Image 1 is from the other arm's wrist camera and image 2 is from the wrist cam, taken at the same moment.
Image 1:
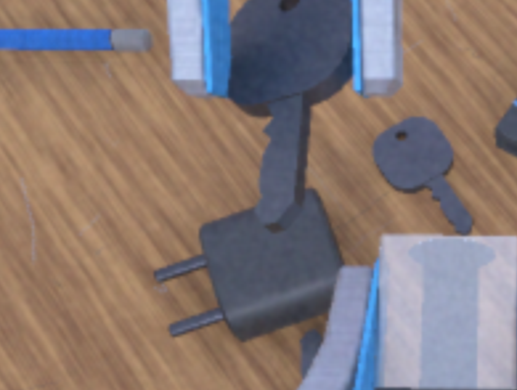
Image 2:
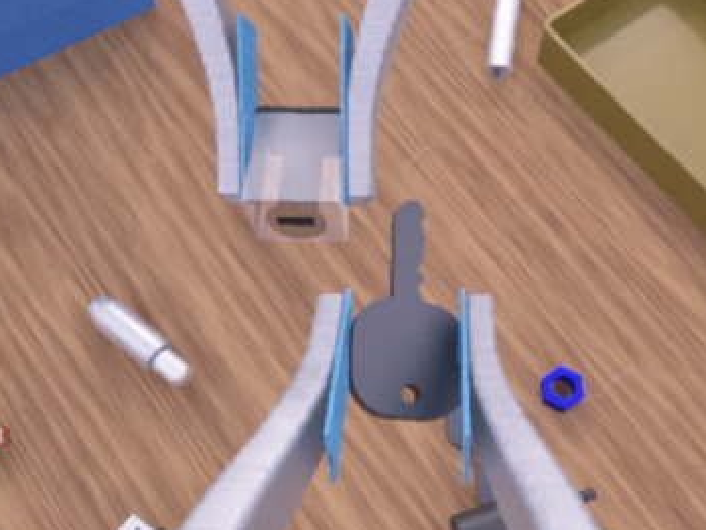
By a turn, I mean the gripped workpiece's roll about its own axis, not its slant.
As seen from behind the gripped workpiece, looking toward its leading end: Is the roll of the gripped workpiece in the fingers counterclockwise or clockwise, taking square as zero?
clockwise

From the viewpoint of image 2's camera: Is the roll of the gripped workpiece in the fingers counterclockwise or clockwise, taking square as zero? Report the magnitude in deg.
21° clockwise

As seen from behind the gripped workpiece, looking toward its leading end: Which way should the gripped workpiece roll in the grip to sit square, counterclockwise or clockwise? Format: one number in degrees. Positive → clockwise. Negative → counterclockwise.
-21

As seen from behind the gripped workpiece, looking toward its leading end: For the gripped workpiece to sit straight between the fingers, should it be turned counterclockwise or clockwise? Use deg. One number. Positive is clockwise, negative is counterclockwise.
-21
